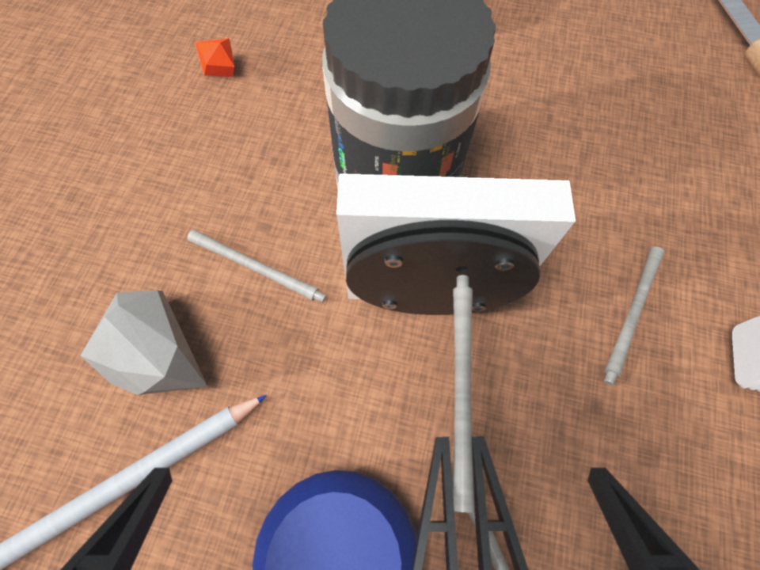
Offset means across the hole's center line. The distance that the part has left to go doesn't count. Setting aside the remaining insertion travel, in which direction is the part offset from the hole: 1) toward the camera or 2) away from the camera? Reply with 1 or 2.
1
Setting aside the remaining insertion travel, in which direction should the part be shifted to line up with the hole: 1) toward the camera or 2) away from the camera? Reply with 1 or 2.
2
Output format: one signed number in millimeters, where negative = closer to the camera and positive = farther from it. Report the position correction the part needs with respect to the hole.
4
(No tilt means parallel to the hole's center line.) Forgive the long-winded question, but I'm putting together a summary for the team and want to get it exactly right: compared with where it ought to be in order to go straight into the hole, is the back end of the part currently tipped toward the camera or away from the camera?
Toward
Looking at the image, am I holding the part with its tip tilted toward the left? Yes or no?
No
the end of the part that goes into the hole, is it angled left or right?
right
